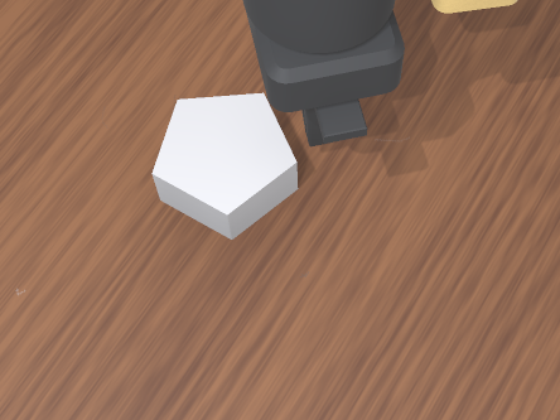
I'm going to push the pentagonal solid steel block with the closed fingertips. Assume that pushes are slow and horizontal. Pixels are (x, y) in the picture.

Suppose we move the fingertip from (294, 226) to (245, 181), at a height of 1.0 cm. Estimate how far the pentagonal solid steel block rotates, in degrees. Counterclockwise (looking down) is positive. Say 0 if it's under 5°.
0
